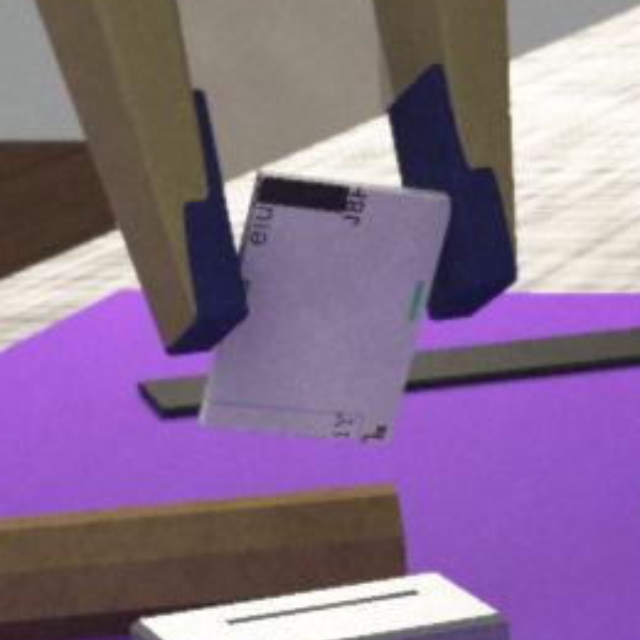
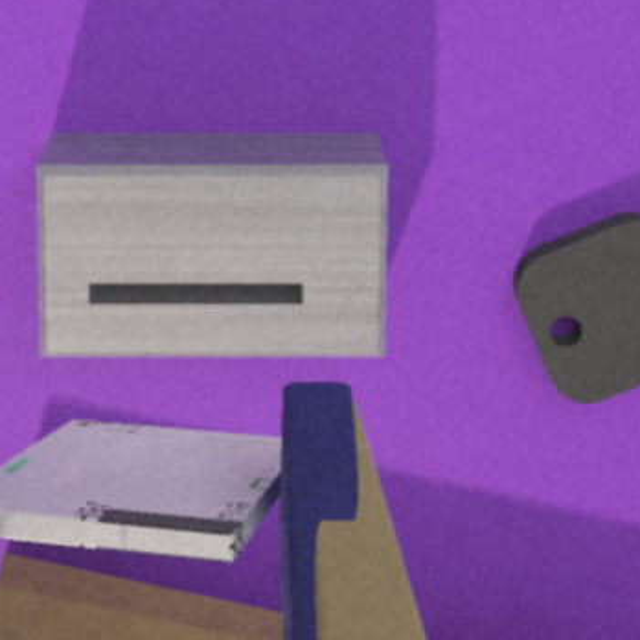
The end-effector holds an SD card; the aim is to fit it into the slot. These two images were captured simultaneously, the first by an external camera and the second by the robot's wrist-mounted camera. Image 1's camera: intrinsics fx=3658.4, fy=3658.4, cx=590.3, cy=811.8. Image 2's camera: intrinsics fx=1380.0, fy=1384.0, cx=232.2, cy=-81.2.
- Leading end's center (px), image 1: [294, 432]
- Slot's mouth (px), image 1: [323, 607]
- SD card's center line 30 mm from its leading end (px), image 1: [352, 200]
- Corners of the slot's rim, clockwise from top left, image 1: [222, 620], [414, 589], [422, 594], [229, 625]
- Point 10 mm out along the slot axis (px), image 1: [317, 526]
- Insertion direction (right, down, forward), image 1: [0.05, 0.94, 0.33]
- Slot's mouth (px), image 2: [195, 293]
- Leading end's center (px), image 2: [186, 440]
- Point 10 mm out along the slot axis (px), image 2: [193, 330]
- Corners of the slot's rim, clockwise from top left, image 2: [88, 282], [303, 282], [303, 304], [88, 304]
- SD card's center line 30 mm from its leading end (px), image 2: [89, 525]
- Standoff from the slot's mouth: 20.0 mm
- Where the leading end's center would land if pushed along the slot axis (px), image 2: [192, 352]
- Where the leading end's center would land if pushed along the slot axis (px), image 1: [307, 593]
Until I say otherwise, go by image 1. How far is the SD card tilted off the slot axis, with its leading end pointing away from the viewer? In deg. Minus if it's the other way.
+11
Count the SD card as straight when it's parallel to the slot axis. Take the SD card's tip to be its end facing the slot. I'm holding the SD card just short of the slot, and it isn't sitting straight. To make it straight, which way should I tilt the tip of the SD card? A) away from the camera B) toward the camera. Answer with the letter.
B
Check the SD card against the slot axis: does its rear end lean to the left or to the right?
Right
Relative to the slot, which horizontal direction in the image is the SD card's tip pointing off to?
Left
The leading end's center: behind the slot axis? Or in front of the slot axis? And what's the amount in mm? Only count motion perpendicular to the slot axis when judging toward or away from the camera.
Behind, 6.8 mm
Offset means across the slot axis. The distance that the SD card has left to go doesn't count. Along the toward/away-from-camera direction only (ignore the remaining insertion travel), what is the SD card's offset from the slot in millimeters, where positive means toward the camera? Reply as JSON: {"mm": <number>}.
{"mm": -6.8}
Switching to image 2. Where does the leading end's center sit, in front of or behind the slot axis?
Behind
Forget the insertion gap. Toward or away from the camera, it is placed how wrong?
Too far away from the camera
